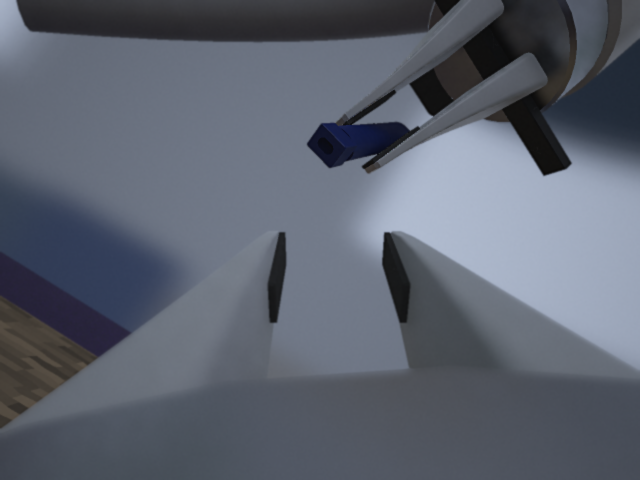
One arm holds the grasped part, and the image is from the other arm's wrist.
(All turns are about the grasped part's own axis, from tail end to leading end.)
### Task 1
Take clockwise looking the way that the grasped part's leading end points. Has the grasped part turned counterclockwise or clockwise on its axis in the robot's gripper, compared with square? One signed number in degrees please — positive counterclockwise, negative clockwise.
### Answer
-15
